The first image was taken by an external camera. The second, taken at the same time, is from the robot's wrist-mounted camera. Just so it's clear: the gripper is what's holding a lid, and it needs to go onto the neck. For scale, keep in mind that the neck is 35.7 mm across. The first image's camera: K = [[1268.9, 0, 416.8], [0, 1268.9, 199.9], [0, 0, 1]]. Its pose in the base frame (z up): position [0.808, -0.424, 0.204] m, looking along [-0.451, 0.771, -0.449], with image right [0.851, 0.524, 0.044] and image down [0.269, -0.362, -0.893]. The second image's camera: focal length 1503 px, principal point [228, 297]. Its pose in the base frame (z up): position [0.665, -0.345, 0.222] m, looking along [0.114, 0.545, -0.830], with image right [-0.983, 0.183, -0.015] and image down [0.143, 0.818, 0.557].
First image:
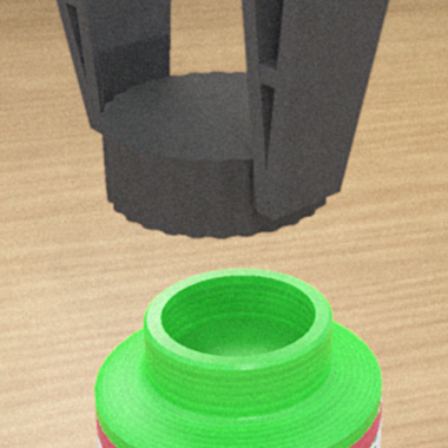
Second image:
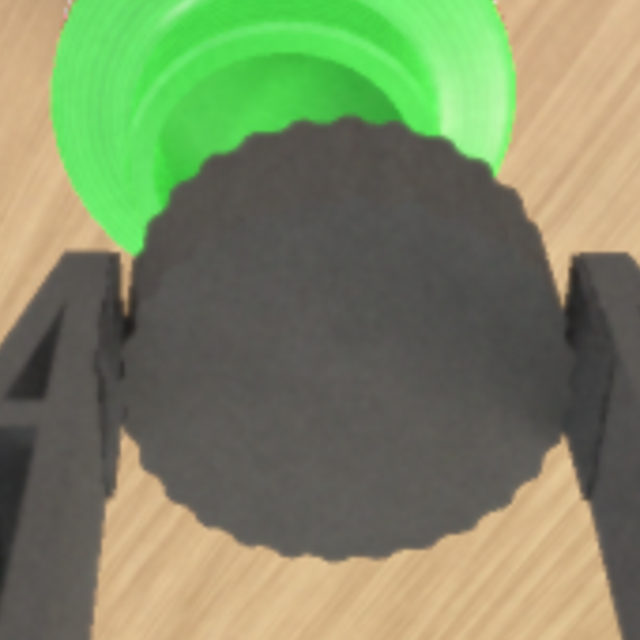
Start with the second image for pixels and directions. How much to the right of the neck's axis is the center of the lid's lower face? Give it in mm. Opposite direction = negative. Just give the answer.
4.8
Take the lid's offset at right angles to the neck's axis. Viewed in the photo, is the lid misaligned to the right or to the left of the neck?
Right
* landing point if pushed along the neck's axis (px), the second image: [328, 177]
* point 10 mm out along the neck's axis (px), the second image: [285, 219]
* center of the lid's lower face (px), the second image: [338, 303]
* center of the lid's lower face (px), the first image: [220, 185]
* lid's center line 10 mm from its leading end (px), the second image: [343, 364]
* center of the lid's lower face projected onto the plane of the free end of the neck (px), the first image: [223, 303]
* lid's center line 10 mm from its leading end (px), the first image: [219, 136]
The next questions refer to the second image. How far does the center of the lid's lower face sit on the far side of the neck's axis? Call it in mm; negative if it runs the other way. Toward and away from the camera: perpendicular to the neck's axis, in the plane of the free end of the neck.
0.8
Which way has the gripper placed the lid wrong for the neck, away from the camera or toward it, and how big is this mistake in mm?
Away from the camera, 0.8 mm.
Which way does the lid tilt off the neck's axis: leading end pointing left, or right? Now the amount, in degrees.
0.0 degrees
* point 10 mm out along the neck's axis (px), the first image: [237, 268]
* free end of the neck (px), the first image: [238, 313]
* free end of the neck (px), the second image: [284, 173]
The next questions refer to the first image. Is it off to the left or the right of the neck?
left
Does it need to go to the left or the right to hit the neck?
right
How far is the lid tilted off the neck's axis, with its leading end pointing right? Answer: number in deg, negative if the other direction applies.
0.0
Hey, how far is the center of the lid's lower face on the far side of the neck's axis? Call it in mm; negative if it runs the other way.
4.1
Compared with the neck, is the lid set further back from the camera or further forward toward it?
Further back
